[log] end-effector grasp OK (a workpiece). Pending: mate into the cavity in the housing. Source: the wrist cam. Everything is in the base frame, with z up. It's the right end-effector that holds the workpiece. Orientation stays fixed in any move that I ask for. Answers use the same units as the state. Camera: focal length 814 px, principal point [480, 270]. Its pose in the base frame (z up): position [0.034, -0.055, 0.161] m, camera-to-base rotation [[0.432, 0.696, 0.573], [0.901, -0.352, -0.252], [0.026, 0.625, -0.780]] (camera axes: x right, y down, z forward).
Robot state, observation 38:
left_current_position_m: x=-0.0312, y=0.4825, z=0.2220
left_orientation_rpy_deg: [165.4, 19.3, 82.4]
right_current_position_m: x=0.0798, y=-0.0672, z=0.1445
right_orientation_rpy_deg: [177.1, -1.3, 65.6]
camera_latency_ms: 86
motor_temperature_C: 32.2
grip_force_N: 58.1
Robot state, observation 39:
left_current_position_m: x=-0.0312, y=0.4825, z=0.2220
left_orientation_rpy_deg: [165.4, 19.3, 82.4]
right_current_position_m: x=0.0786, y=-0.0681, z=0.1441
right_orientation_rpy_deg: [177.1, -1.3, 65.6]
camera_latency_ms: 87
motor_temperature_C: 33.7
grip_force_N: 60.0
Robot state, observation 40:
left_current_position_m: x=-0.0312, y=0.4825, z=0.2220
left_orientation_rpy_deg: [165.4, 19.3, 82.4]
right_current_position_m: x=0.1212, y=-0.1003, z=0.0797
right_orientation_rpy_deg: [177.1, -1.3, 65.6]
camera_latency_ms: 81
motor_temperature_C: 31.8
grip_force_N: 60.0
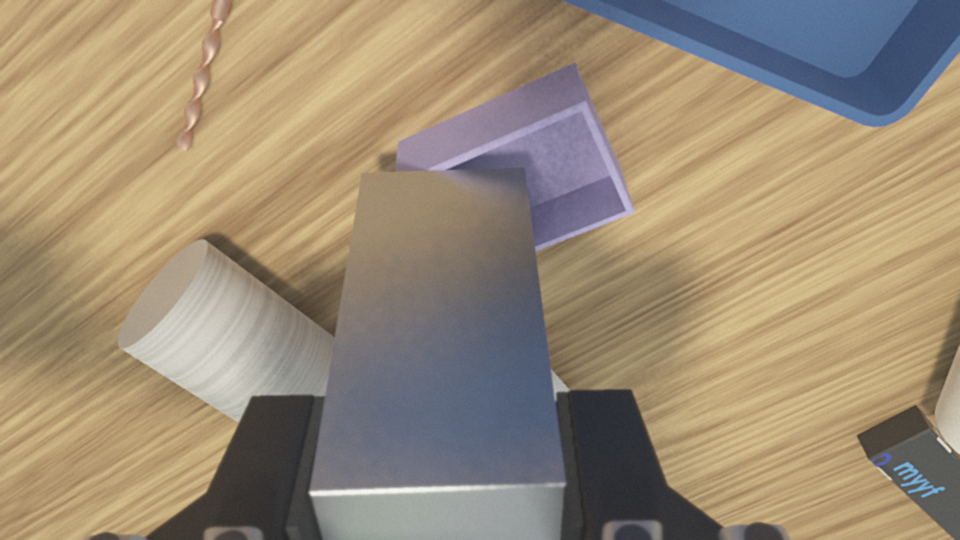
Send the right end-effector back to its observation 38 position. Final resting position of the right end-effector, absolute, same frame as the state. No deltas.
x=0.0798, y=-0.0672, z=0.1445
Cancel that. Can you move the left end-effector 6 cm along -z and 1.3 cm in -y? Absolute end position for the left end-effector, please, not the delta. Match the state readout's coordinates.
x=-0.0312, y=0.4695, z=0.1620
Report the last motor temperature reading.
31.8 C
